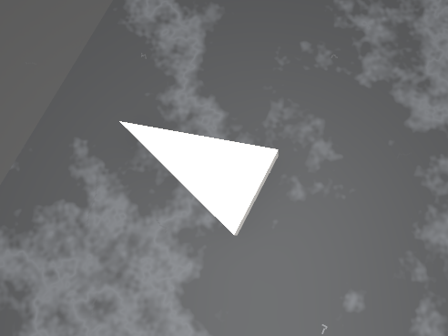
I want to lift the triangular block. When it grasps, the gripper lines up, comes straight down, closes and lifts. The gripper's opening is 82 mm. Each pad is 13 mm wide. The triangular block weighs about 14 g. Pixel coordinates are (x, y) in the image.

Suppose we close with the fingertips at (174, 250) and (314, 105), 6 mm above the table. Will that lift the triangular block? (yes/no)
yes
